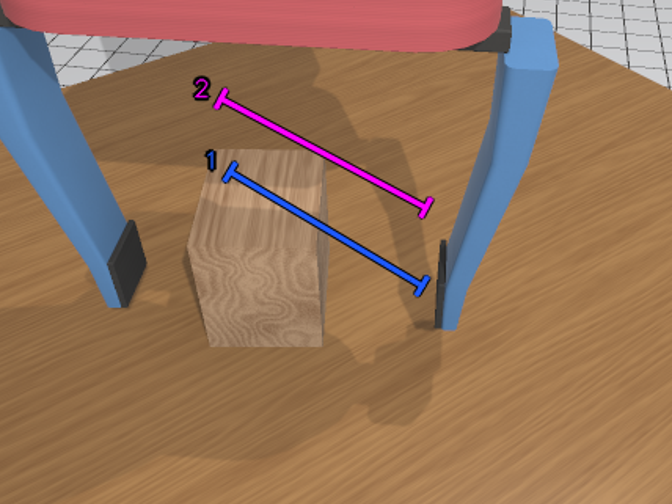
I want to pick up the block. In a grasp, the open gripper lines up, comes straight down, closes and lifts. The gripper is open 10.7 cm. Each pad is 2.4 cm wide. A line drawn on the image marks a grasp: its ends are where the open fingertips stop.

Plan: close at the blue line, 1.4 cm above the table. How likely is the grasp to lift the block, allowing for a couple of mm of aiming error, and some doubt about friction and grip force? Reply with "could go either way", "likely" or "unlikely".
unlikely
